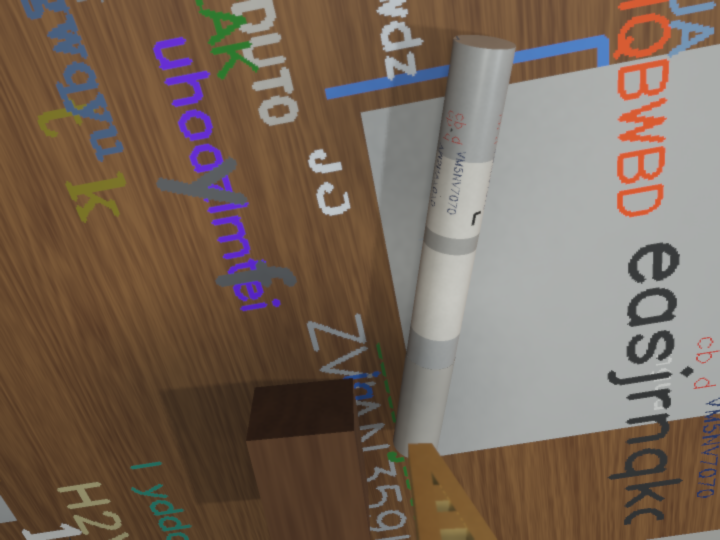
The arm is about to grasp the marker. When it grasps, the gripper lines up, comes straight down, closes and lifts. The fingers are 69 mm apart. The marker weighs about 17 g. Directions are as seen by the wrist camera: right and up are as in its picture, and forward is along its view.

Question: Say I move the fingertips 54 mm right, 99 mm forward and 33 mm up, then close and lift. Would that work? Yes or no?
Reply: Yes

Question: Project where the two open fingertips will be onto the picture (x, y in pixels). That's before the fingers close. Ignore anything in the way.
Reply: (337, 273) and (558, 262)
